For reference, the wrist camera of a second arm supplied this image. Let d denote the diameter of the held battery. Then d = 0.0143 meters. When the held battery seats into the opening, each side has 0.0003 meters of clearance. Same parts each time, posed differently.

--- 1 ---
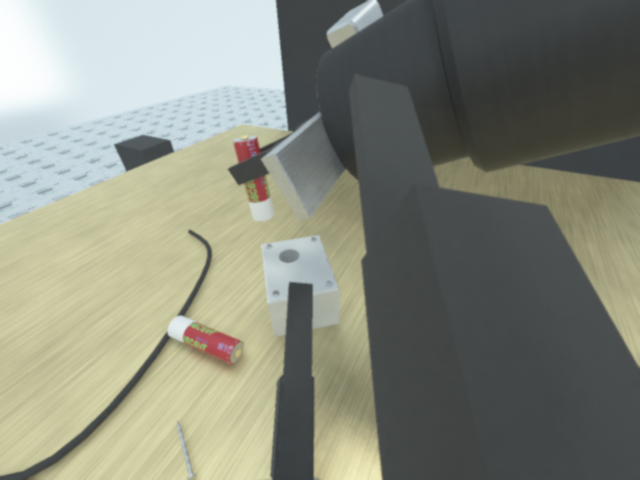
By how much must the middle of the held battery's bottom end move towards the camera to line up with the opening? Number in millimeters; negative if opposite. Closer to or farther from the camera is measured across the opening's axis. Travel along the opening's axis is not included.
8.5
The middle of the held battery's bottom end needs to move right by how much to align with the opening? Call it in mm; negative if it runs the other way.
12.9

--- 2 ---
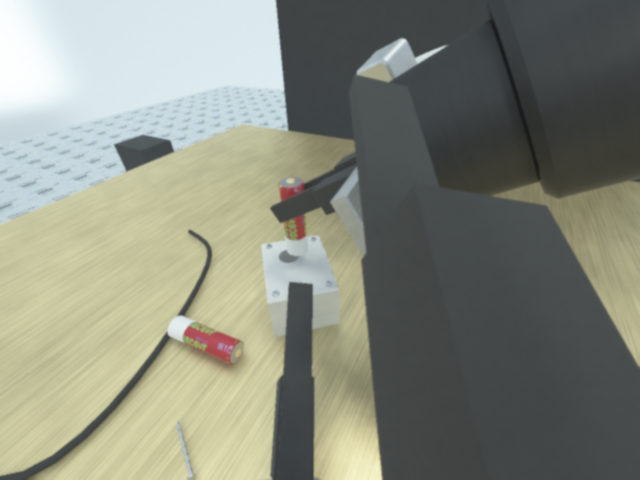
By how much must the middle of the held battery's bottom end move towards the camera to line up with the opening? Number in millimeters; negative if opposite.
-5.0
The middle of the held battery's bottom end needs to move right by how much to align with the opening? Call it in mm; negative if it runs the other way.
-6.2
